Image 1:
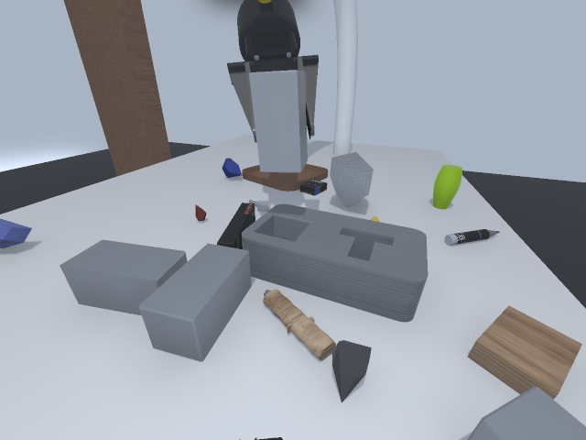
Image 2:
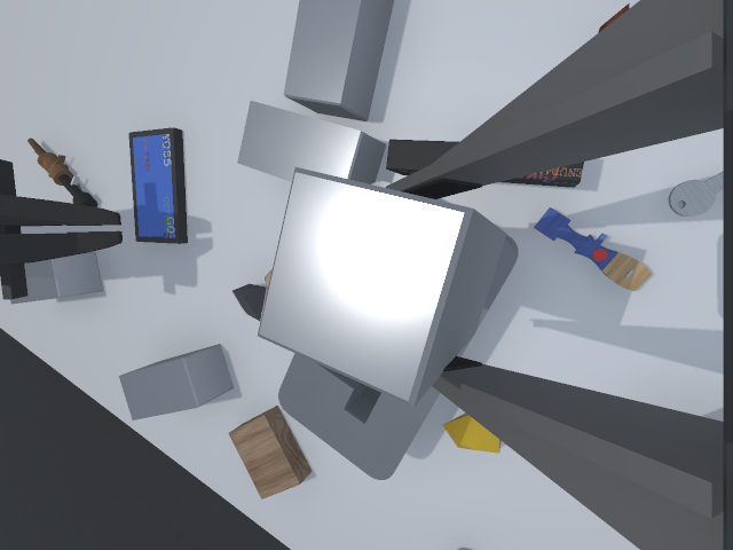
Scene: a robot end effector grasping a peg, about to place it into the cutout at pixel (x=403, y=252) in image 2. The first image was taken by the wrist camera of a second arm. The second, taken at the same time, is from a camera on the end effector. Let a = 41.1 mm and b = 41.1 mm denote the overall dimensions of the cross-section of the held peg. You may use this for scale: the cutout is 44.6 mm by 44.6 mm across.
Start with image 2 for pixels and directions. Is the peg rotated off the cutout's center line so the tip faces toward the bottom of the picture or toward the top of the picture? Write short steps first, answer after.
Tip at (441,269)
50 mm back along its center line: (402,274)
If it were straight, that would be at (403,287)
The difference has a component of 13.0 px toward the top of the picture
At about 3.36 px/mm, that's 13.0 / 3.36 = 3.9 mm
Its rear end leans asin(3.9 / 50) = 4° that way, so its tip points toward the bottom of the picture
=> Down
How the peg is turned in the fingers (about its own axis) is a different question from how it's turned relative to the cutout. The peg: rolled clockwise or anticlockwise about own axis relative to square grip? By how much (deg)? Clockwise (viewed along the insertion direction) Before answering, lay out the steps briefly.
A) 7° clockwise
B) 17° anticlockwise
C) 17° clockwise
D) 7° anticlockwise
Across its tip, its midline runs from (428,313) to (454,223)
Square in the fingers, that would run from (441,316) to (440,222)
So it's rolled about 17° clockwise
=> C
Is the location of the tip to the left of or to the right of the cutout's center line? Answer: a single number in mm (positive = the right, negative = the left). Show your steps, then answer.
Tip at (441,269), cutout at (403,252)
Gap along the axis ≈ 52.6 mm
Pushed straight in, it lands at (463,259)
Its miss has a component of 59.6 px to the right
Scale that way ≈ 1.79 px/mm
Offset = 59.6 / 1.79 = 33.3 mm
=> 33.3
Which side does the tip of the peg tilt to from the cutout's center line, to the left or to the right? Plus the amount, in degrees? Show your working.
Tip at (441,269)
50 mm back along its center line: (402,274)
If it were straight, that would be at (403,287)
The difference has a component of 1.4 px to the left
At about 3.25 px/mm, that's 1.4 / 3.25 = 0.4 mm
Its rear end leans asin(0.4 / 50) = 0° that way
=> 0°
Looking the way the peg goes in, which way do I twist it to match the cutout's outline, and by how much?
Clockwise, 12°
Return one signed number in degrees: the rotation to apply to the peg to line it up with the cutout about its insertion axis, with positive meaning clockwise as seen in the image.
12
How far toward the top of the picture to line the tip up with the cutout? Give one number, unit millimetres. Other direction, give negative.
2.4
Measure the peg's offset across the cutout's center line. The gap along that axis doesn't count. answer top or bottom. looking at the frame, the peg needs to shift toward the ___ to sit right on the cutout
top
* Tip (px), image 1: (285,167)
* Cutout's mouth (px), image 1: (283,226)
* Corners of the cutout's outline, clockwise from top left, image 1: (252,231), (273,214), (310,221), (294,241)
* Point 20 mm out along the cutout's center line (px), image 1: (283,208)
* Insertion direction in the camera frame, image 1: [-0.03, 0.88, 0.48]
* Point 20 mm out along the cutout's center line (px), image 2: (391,255)
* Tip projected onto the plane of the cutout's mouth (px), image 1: (284,212)
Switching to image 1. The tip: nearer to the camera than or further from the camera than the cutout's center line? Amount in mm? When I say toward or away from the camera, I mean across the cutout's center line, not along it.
Further, 33.4 mm
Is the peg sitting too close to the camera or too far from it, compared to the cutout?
Too far
